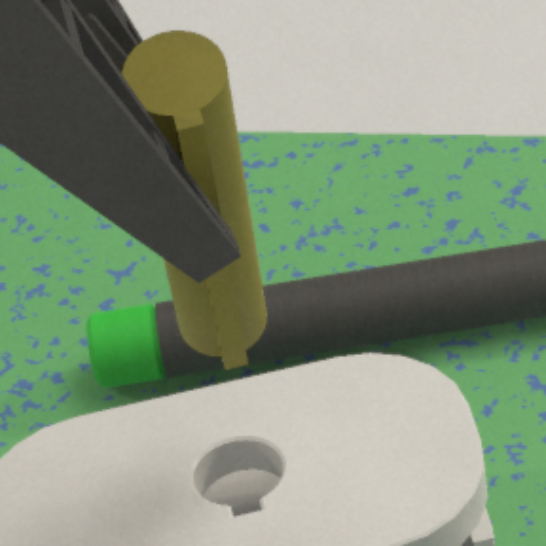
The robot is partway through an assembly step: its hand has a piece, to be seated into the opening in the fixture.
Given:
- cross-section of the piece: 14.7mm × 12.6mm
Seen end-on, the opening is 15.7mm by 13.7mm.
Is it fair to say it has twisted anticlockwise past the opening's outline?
Yes

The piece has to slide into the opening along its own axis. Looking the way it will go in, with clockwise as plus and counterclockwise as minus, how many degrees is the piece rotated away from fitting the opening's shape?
-2.8°

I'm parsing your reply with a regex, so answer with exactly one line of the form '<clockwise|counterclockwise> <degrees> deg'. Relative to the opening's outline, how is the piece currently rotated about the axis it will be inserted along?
counterclockwise 2.8 deg

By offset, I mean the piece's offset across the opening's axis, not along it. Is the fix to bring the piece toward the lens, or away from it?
Toward the lens, 2.9 mm.

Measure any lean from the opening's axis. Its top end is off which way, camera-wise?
Toward the camera.

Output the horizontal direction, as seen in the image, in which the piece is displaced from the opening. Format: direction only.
right

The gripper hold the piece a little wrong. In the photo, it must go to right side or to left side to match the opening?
Left side
